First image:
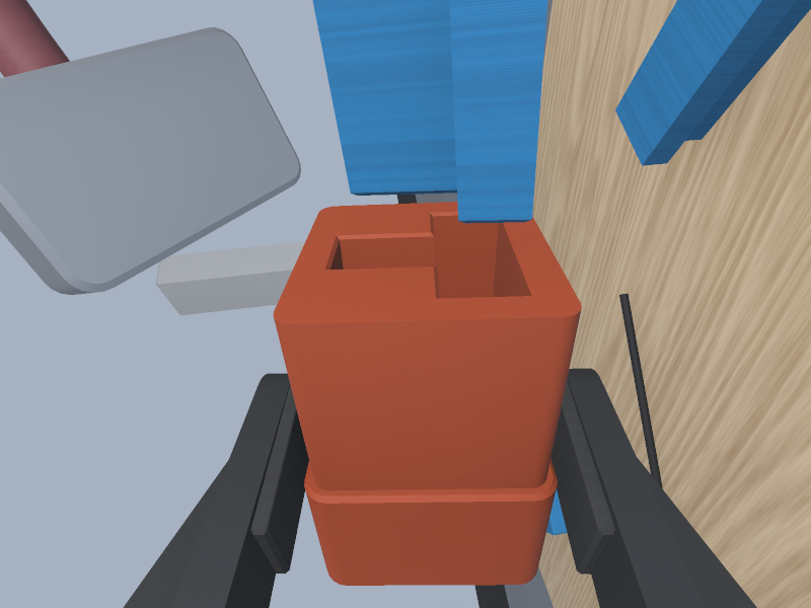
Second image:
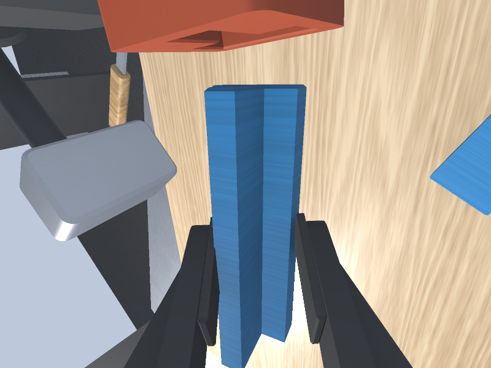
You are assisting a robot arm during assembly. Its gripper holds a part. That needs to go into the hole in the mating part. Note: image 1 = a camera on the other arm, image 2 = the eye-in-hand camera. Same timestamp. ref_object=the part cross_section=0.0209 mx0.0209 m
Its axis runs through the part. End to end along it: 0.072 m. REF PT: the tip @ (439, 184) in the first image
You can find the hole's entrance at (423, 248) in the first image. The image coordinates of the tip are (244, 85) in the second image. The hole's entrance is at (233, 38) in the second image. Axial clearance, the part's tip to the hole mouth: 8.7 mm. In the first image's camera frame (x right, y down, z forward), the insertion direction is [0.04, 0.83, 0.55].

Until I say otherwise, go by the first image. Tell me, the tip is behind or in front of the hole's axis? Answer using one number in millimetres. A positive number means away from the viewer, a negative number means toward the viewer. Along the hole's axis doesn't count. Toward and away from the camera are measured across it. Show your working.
The first image: tip at (439, 184), hole at (423, 248)
The second image: tip at (244, 85), hole at (233, 38)
Let g be the gap along the axis, d the offset away from the first image's camera, and s the offset to the right in the first image
s ≈ 2.2 mm
In the first image it looks 7.7 mm out along the axis: 0.89 g + 0.45 d - 0.01 s = 7.7
In the second image it looks 1.2 mm across the axis (right is positive): 0.82 d + 0.57 s = 1.2
Solving: g = 8.7 mm, d = -0.1 mm
Answer: -0.1
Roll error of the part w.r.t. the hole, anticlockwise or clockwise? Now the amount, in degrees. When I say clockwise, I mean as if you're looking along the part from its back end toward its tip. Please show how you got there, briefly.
Across its tip, its midline runs from (362, 187) to (522, 182)
Matched to the hole, that would run from (360, 192) to (520, 176)
So it's rolled about 9° clockwise
Answer: 9° clockwise
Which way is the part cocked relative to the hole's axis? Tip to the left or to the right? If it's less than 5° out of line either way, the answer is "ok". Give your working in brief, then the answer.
Tip at (439, 184)
10 mm back along its center line: (433, 98)
If it were straight, that would be at (439, 96)
The difference has a component of 5.6 px to the left
At about 9.14 px/mm, that's 5.6 / 9.14 = 0.6 mm
Its back end leans asin(0.6 / 10) = 3° that way, so its tip points to the right
Answer: ok
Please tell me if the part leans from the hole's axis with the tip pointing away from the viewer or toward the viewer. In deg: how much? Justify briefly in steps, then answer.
Tip at (439, 184)
10 mm back along its center line: (433, 98)
If it were straight, that would be at (439, 96)
The difference has a component of 1.3 px toward the viewer
At about 1.6 px/mm, that's 1.3 / 1.6 = 0.8 mm
Its back end leans asin(0.8 / 10) = 5° that way, so its tip points away from the viewer
Answer: 5° away
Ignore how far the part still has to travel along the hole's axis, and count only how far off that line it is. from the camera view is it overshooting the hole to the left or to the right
to the right
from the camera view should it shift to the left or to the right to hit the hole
to the left
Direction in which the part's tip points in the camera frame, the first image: [0.11, 0.78, 0.61]
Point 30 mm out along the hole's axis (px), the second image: (250, 184)
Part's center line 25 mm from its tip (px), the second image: (246, 195)
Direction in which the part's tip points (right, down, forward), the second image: [-0.01, -0.93, -0.36]
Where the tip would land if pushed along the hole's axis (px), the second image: (239, 39)
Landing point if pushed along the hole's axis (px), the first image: (439, 248)
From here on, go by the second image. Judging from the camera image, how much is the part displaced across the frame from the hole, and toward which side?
1.2 mm toward the right
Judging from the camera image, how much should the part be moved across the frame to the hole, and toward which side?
1.2 mm toward the left
